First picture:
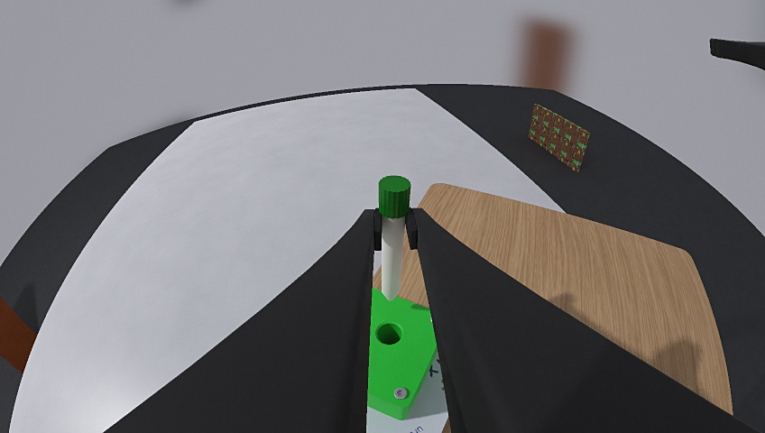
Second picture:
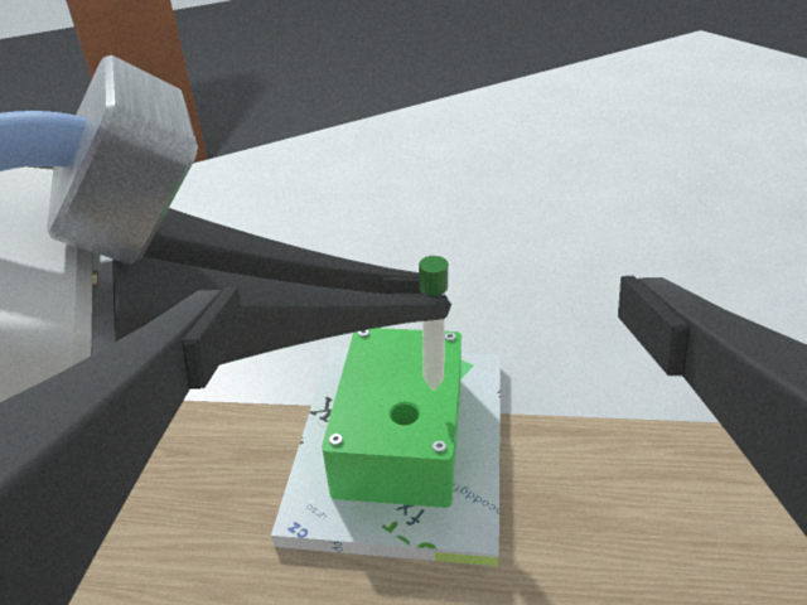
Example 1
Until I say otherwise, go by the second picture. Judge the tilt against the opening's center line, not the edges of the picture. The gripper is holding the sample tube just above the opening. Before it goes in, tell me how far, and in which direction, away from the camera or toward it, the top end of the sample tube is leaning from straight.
2 degrees, toward the camera

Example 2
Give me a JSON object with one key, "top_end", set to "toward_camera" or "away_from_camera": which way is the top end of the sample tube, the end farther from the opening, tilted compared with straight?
{"top_end": "toward_camera"}

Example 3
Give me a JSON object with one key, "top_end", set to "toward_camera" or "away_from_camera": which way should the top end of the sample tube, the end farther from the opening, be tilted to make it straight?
{"top_end": "away_from_camera"}

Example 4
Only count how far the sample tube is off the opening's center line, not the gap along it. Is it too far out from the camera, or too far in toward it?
Too far out from the camera, 4 mm.

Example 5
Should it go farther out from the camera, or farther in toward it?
Farther in toward the camera, 4 mm.

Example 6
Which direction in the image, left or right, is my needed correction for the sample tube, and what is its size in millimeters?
Left, 12 mm

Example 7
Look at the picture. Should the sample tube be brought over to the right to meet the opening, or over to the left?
left
